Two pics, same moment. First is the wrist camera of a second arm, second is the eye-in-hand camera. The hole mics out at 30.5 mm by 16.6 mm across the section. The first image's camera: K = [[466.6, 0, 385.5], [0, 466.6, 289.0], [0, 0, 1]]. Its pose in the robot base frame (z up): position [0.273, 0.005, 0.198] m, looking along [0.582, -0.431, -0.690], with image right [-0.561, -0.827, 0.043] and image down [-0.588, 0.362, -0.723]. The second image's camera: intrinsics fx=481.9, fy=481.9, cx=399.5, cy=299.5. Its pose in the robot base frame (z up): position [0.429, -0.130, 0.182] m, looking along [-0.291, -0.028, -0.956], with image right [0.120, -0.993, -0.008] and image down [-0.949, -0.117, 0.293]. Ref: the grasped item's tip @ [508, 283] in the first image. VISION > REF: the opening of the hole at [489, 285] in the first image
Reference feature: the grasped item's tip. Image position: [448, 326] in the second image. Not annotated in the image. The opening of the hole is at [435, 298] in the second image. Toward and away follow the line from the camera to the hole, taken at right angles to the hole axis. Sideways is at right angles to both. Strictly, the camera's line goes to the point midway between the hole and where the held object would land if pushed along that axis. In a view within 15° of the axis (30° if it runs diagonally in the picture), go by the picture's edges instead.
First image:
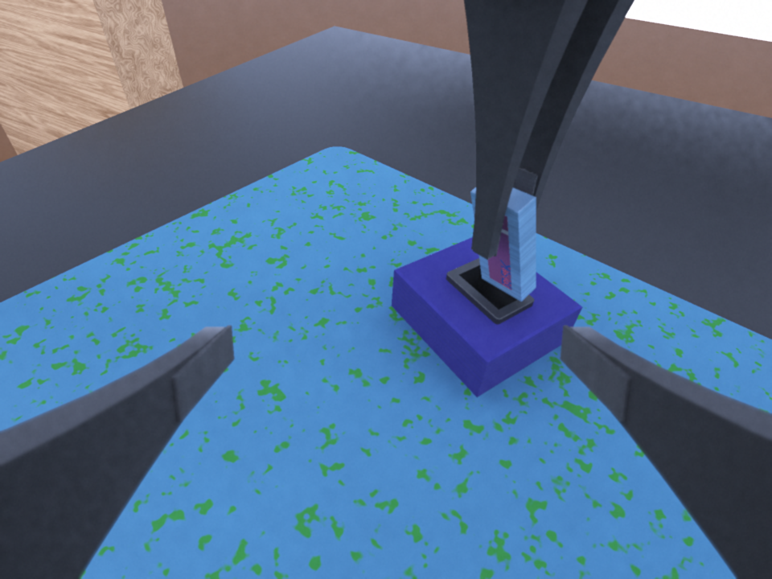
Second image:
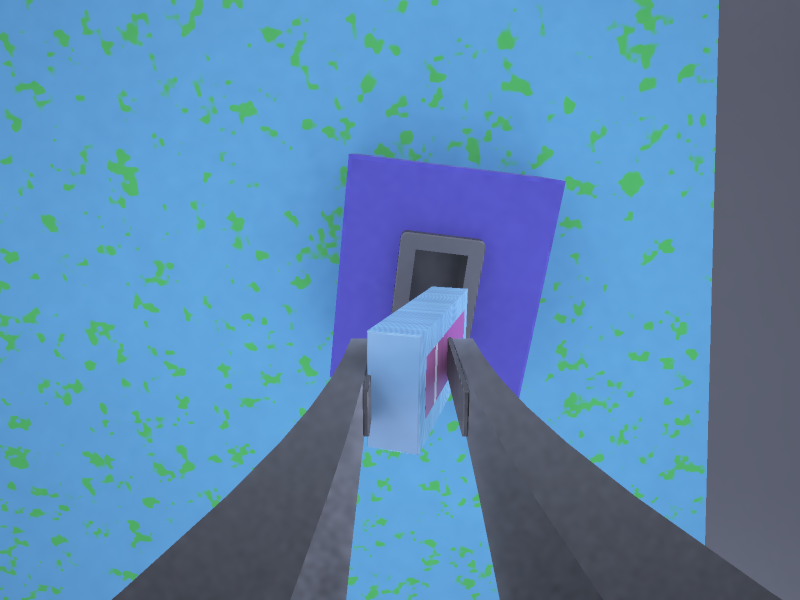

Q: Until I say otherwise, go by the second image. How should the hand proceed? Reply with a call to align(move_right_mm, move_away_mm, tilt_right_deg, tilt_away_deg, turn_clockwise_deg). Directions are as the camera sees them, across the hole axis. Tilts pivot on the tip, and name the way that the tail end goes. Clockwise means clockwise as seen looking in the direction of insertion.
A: align(-2.1, -8.4, 14, 10, 7)
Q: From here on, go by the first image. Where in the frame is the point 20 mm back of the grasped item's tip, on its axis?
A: [506, 256]
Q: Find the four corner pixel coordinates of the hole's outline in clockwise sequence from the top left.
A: [458, 274], [481, 264], [522, 297], [498, 309]
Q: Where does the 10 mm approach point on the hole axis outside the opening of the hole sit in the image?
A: [493, 271]
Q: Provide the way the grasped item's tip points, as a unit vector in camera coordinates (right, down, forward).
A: [0.24, 0.63, 0.74]
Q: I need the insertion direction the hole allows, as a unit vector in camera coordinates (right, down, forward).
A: [-0.04, 0.72, 0.69]
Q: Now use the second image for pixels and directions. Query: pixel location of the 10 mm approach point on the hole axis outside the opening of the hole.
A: [437, 308]
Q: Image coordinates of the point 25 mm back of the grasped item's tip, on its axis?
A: [430, 348]
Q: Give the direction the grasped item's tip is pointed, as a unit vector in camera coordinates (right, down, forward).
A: [0.29, -0.18, 0.94]
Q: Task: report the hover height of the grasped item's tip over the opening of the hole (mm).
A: 5.0
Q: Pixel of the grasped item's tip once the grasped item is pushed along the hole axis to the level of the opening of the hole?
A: [447, 321]
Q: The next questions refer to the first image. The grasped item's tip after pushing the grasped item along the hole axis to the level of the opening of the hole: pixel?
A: [506, 290]
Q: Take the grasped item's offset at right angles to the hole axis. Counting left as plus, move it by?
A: 8.7 mm
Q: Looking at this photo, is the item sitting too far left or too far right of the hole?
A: It's sitting too far right.
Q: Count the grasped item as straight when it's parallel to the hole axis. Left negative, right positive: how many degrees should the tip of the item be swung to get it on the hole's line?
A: -13°
